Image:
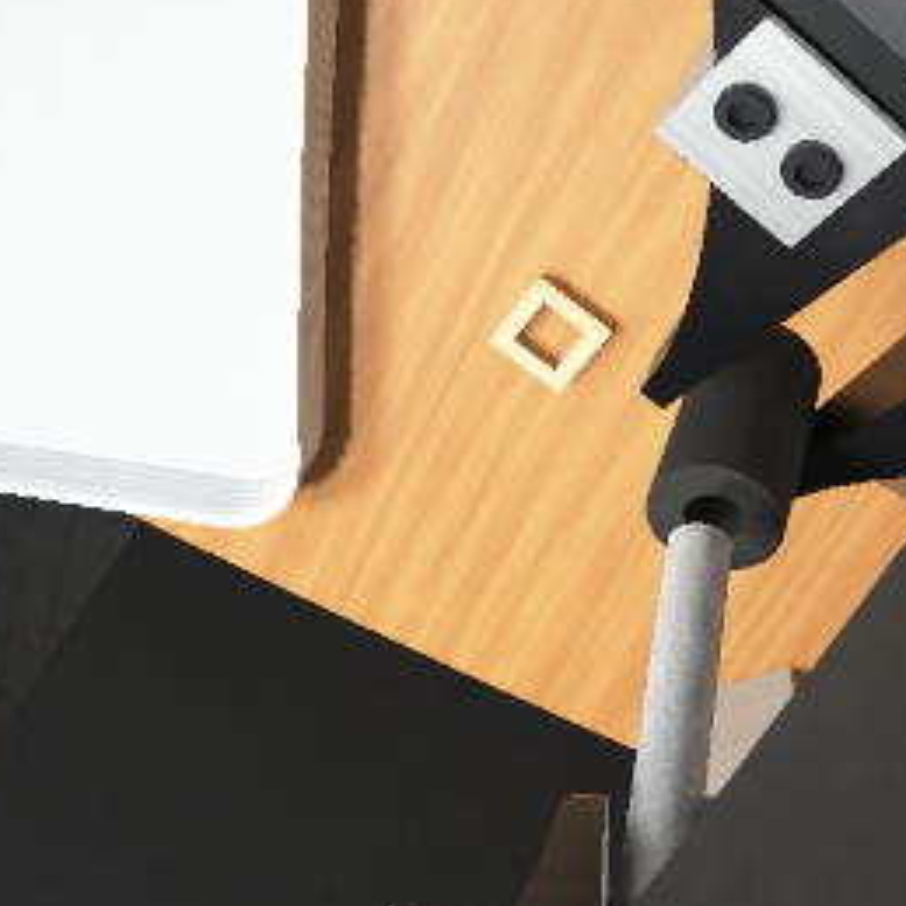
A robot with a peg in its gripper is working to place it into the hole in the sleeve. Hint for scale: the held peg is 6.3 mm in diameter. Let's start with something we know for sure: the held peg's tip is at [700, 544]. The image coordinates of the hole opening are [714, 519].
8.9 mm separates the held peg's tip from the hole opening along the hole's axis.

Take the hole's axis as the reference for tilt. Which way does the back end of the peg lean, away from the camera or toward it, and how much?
Away from the camera, 4 degrees.

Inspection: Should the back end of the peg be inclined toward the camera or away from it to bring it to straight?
The back end should be inclined 4° toward the camera.

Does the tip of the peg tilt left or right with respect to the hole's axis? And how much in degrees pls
Left, 8 degrees

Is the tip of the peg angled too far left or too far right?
Too far left

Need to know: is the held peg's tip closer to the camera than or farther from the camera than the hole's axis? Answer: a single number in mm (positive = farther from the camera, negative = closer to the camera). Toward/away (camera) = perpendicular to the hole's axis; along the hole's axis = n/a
-5

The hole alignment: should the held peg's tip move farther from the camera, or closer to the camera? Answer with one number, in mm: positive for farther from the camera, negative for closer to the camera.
5

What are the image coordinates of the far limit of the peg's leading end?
[694, 563]

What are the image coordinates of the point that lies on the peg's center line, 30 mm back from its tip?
[665, 819]

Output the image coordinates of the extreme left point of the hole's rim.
[684, 510]

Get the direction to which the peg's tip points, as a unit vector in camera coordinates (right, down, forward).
[0.11, -0.77, 0.63]

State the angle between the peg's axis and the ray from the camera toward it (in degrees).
51 degrees

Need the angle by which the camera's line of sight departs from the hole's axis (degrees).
45 degrees

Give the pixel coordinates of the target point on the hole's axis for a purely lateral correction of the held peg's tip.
[696, 579]

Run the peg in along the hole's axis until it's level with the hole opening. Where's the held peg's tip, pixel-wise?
[718, 484]
